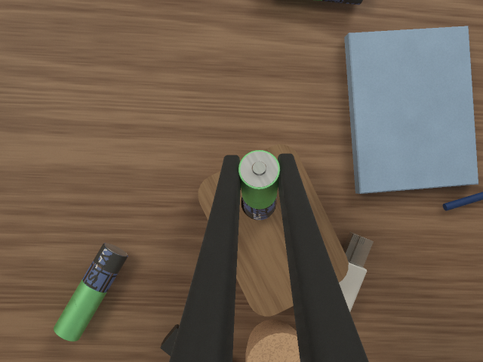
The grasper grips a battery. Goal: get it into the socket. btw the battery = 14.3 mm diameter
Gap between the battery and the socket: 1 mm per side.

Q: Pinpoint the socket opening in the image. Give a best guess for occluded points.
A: (258, 202)
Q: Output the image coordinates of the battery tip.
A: (259, 204)
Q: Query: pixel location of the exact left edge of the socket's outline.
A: (241, 202)
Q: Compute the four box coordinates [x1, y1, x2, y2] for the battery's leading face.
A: [243, 189, 275, 220]
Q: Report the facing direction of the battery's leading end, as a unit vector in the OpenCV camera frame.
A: [0.04, 0.29, 0.95]
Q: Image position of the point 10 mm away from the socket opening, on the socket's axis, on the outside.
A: (261, 203)
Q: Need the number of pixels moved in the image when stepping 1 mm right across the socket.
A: 2.2
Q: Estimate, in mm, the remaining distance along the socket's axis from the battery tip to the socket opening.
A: Unclear when looking along the axis: probably 0 to 11 mm. A look from the side would help.
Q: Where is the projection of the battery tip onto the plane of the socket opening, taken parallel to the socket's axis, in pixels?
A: (258, 204)
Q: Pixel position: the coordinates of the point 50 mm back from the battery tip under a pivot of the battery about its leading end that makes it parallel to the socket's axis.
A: (274, 215)
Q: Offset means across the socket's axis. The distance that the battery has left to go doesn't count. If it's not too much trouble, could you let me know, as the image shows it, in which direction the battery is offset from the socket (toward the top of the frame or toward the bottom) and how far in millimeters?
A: Toward the bottom of the frame, 1 mm
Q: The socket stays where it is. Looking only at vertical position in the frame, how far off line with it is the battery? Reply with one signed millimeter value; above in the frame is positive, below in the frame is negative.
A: -1 mm
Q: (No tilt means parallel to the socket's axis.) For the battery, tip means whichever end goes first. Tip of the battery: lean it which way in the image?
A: Left
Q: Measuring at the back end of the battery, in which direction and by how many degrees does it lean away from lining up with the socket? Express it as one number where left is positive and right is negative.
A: +6°
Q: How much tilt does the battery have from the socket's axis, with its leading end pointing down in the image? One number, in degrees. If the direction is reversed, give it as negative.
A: 18
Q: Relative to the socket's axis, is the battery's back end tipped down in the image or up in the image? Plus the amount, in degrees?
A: Up, 18°
